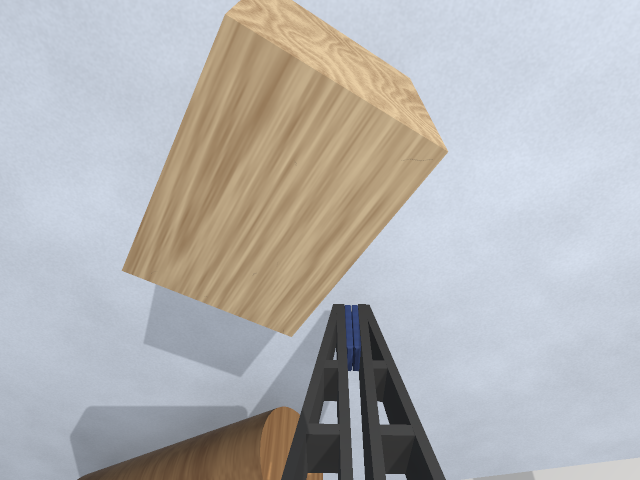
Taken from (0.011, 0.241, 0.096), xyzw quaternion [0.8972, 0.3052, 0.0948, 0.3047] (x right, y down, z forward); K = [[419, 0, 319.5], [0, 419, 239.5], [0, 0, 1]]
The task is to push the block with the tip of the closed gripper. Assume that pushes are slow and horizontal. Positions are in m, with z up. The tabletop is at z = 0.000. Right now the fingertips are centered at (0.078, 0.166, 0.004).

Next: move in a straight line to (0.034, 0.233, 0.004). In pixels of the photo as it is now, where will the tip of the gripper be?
(393, 47)

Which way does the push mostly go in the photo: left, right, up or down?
up

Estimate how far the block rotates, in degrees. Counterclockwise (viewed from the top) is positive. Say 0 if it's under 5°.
22

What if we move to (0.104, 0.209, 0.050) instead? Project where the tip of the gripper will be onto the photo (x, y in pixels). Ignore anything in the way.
(592, 425)
